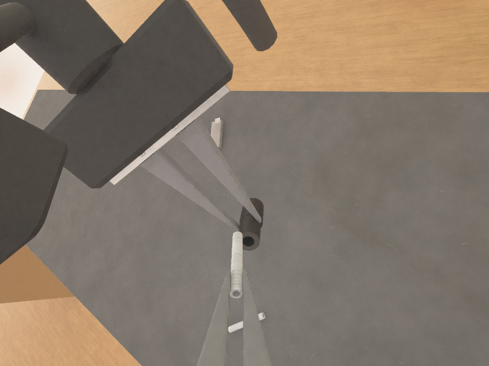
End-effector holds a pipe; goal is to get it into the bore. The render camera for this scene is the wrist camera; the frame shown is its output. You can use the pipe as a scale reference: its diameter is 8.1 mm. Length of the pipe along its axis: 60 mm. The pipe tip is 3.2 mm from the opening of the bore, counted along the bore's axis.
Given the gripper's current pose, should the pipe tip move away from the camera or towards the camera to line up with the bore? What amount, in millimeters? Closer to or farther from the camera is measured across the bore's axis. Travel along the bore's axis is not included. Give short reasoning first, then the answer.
Tip at (237,235), bore at (248,241)
Gap along the axis ≈ 3.2 mm
Pushed straight in, it lands at (238,233)
Its miss has a component of 6.2 px towards the camera
Scale that way ≈ 0.97 px/mm
Offset = 6.2 / 0.97 = 6.4 mm
Answer: 6.4 mm away

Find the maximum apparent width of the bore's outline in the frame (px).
12

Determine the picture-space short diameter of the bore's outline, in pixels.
10

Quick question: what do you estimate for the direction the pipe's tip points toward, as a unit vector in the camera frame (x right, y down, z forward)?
[-0.01, -0.40, 0.91]

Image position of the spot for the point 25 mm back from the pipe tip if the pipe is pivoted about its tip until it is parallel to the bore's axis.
(233,255)

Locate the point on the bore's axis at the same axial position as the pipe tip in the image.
(247,243)
